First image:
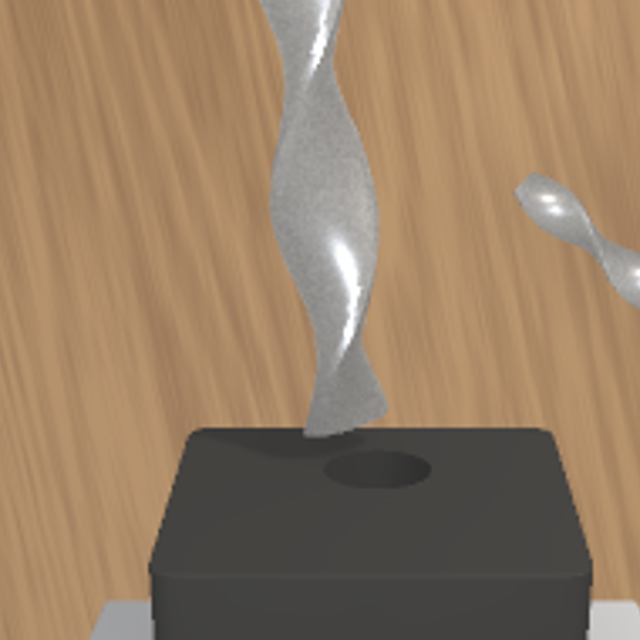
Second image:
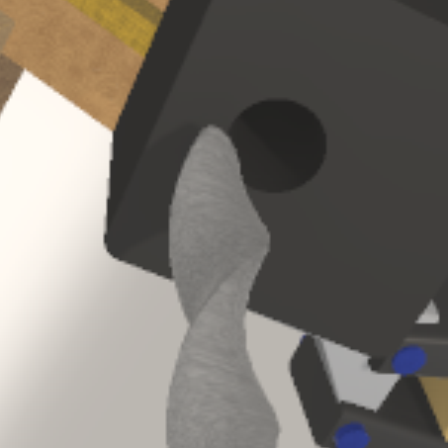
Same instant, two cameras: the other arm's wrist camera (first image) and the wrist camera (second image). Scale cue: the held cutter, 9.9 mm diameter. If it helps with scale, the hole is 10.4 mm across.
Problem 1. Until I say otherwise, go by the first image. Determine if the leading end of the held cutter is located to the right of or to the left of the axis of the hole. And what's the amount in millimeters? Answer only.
left, 2.9 mm

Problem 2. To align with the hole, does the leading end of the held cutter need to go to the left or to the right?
right

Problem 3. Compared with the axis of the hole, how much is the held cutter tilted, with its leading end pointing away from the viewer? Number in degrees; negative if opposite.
3

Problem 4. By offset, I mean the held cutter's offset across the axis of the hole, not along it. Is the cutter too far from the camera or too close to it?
Too far from the camera, by 5.2 mm.

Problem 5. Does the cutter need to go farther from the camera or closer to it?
Closer to the camera, by 5.2 mm.

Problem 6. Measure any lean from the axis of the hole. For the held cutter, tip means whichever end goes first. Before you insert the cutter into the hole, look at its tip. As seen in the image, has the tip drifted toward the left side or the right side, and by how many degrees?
The right side, 5 degrees
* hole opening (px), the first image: (377, 469)
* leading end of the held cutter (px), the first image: (347, 420)
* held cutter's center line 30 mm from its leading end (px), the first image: (312, 101)
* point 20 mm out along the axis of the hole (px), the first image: (377, 259)
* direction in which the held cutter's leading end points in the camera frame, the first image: [0.09, 0.85, 0.52]
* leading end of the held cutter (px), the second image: (218, 167)
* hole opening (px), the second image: (275, 147)
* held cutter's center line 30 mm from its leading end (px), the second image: (222, 380)
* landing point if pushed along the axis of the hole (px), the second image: (218, 151)
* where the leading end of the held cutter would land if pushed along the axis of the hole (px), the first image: (347, 450)

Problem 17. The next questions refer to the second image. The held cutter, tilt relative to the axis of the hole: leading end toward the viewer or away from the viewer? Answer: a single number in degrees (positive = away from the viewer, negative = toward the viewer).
-6

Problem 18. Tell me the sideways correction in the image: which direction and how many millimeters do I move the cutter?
Right, 5.9 mm

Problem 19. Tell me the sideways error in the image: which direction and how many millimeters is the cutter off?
Left, 5.9 mm
